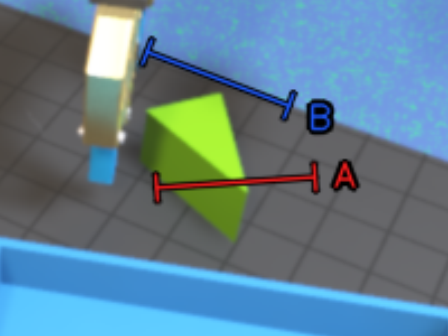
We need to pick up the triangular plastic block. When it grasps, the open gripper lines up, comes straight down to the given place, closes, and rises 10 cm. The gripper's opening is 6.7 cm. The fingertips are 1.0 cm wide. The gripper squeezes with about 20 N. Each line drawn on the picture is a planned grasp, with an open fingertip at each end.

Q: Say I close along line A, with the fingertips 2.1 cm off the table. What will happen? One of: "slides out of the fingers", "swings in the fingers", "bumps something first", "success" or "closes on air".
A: success
